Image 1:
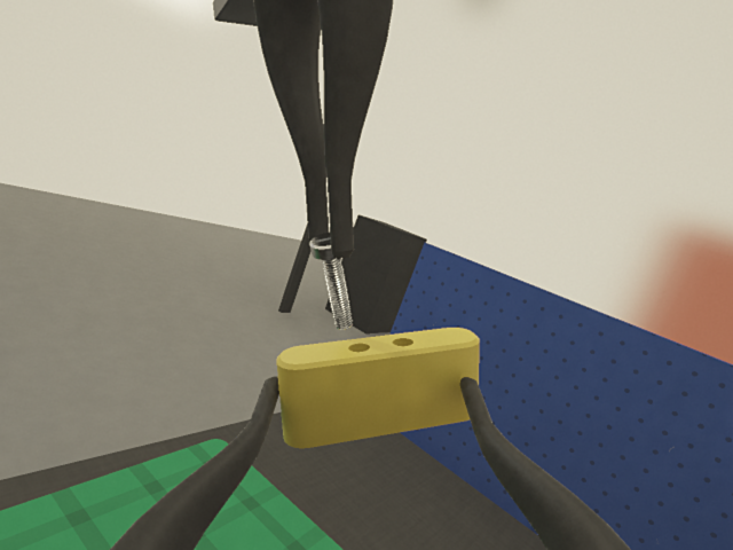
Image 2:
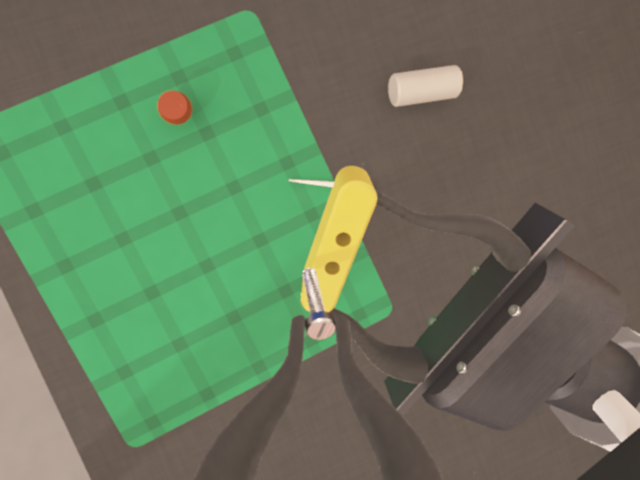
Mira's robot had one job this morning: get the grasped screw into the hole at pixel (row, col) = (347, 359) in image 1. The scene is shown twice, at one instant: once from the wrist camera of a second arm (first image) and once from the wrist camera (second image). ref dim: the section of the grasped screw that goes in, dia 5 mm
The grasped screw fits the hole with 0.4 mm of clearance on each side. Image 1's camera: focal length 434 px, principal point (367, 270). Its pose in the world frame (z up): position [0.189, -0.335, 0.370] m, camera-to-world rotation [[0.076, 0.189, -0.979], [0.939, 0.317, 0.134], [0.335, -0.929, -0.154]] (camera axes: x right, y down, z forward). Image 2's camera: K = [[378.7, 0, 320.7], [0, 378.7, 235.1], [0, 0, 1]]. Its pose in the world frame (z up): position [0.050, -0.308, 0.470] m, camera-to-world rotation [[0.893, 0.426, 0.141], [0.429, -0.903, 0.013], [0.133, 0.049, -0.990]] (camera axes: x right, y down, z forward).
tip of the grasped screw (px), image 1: (344, 324)
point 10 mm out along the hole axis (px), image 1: (357, 312)
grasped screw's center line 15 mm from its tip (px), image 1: (335, 279)
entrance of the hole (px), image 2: (332, 268)
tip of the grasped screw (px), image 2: (309, 272)
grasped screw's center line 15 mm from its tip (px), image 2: (315, 302)
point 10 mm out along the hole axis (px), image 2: (333, 281)
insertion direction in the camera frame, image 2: [0.00, -0.40, 0.92]
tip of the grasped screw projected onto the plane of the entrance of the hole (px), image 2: (309, 267)
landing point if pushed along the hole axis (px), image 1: (344, 337)
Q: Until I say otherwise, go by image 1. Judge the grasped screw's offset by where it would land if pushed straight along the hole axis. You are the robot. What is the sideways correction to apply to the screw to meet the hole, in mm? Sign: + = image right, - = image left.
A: +3.9 mm
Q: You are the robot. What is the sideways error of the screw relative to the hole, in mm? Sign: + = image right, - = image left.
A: -3.9 mm
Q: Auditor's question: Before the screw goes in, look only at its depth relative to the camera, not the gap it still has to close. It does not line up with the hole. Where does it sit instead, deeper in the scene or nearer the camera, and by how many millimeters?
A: Deeper in the scene, 7.7 mm
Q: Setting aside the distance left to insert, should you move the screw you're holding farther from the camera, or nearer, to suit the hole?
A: Nearer
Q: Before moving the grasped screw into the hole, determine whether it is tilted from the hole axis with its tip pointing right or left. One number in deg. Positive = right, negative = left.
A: 6
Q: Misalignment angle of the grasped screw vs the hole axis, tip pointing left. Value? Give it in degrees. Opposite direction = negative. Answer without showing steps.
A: -6
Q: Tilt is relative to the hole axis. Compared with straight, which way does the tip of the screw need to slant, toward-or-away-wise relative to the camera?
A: Toward the camera
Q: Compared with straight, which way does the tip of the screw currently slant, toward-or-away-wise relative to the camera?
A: Away from the camera
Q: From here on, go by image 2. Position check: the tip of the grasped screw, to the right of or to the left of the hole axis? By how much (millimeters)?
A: 8.6 mm left
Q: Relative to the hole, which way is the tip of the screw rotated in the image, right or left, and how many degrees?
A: Left, 10 degrees
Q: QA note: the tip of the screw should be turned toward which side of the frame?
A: Right
